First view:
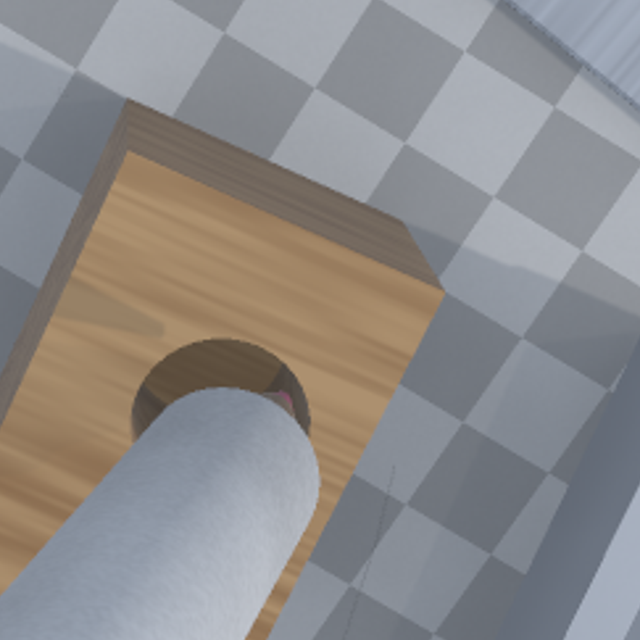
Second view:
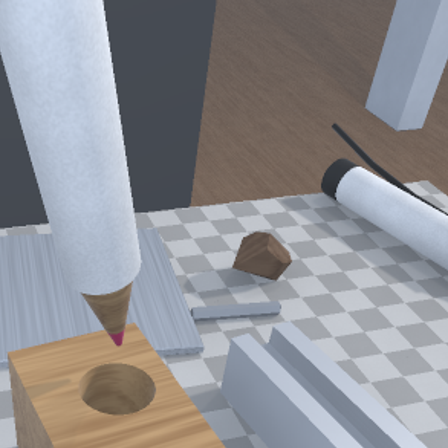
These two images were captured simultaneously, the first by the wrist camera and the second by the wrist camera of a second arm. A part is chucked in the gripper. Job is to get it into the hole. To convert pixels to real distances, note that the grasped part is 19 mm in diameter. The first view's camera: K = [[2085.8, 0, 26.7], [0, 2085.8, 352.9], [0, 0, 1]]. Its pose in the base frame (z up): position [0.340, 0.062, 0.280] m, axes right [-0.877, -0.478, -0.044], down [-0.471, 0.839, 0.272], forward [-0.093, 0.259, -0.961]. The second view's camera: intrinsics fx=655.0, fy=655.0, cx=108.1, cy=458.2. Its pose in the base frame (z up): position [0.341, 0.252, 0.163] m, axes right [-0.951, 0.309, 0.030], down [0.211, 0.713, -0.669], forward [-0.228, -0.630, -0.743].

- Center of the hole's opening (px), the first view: (220, 424)
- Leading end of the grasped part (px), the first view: (282, 399)
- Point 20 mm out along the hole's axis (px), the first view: (228, 479)
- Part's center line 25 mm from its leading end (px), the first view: (235, 465)
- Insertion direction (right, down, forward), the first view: [0.04, -0.27, 0.96]
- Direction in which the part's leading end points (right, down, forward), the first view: [0.31, -0.26, 0.92]
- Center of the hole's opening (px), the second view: (117, 388)
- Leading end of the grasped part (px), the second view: (118, 343)
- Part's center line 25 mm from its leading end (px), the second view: (104, 276)
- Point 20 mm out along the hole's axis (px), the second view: (120, 329)
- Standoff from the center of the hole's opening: 8.6 mm
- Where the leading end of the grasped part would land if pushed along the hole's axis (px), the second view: (117, 367)
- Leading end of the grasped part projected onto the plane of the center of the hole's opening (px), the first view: (276, 378)

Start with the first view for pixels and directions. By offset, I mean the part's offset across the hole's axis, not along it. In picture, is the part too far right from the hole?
Yes

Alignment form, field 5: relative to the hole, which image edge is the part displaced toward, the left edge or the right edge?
Right edge

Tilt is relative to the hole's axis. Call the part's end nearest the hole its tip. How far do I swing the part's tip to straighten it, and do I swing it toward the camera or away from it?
3°, toward the camera

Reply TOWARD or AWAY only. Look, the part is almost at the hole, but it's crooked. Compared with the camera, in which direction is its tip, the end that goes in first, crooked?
AWAY

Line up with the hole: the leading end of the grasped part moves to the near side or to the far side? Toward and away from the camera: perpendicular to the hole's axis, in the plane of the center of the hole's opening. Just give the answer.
Far side

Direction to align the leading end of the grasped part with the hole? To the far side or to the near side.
Far side

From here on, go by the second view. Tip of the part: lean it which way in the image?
Left
